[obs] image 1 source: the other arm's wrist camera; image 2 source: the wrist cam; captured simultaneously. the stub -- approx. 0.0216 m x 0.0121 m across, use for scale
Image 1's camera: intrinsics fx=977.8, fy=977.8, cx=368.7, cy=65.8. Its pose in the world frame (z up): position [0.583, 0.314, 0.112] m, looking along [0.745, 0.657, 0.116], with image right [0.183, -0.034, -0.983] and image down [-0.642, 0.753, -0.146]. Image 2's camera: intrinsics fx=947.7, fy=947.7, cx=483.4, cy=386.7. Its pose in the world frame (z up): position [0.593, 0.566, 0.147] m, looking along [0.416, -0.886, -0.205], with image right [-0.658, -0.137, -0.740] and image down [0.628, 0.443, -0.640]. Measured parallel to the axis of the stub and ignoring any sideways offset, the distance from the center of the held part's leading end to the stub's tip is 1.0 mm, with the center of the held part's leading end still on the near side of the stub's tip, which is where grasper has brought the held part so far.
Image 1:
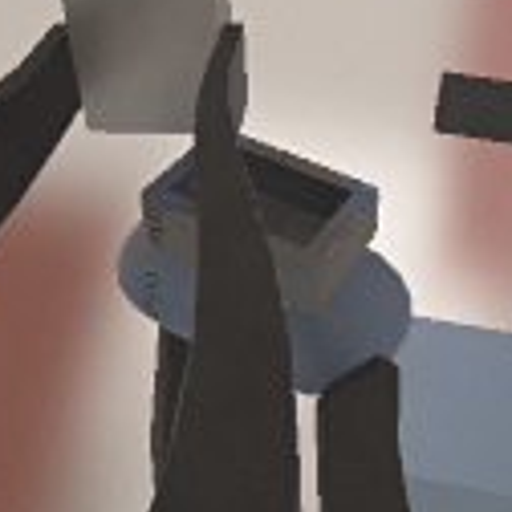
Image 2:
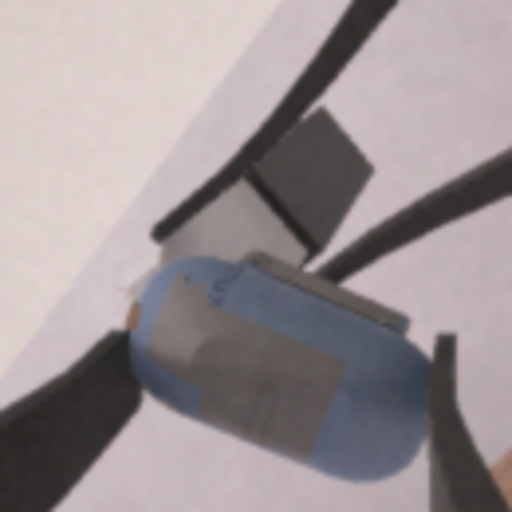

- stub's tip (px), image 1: [166, 117]
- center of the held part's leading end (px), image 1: [261, 190]
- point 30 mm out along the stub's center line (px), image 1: [186, 254]
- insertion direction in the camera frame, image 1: [0.00, -0.83, -0.56]
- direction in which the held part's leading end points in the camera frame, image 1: [0.05, -0.83, -0.55]
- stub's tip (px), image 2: [178, 314]
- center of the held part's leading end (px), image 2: [312, 333]
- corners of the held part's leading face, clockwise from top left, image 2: [250, 245], [414, 317], [370, 416], [212, 349]
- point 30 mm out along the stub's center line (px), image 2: [113, 384]
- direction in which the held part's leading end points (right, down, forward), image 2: [0.04, -0.36, 0.93]
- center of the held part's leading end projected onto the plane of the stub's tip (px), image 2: [313, 331]
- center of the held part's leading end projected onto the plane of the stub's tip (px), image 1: [260, 185]

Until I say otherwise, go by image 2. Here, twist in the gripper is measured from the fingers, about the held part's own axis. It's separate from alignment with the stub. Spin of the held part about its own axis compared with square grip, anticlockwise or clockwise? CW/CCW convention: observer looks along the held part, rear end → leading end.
clockwise

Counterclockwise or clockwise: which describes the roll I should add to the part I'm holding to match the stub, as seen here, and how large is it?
Clockwise, 28°.

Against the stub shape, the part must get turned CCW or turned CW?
CW

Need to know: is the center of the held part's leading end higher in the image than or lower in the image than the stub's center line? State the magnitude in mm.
3 mm lower

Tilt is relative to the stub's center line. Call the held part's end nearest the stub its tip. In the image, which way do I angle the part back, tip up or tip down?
Tip up

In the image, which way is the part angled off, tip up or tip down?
Tip down

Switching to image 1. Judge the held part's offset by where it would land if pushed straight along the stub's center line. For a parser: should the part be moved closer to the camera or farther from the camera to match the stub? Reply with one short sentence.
It should be moved farther from the camera.
